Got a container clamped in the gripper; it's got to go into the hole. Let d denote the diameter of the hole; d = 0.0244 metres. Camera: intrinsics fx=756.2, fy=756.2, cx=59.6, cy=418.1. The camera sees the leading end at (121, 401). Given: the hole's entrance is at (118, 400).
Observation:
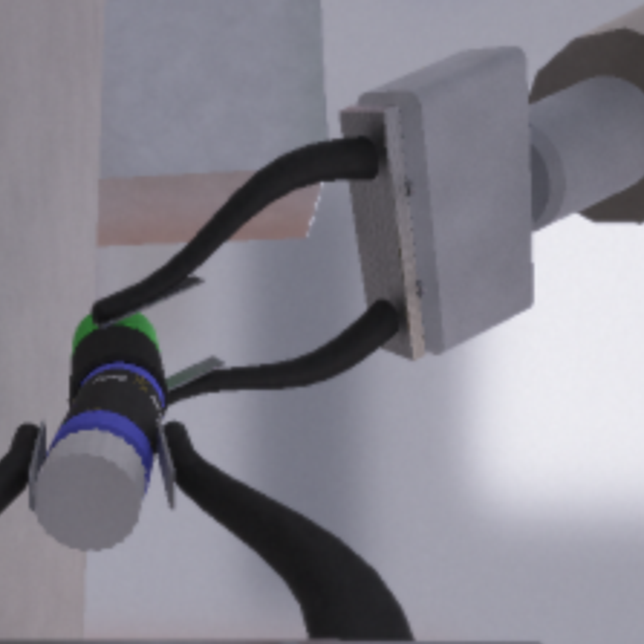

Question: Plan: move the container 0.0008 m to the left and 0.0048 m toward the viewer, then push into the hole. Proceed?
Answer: Not yet. That move goes the wrong way. Tilt the container's back end 8° to the right and 7° away from the viewer, pivoting on its leading end. Move the container 0.0008 m to the left and 0.0048 m away from the viewer. Then push it straight in.
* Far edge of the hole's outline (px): (121, 438)
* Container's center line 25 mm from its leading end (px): (108, 437)
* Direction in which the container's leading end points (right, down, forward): [0.19, -0.36, 0.91]
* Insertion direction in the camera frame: [0.04, -0.46, 0.89]
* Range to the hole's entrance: 21.3 cm
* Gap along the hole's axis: 0.0106 m
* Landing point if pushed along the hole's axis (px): (120, 384)
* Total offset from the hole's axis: 0.0049 m
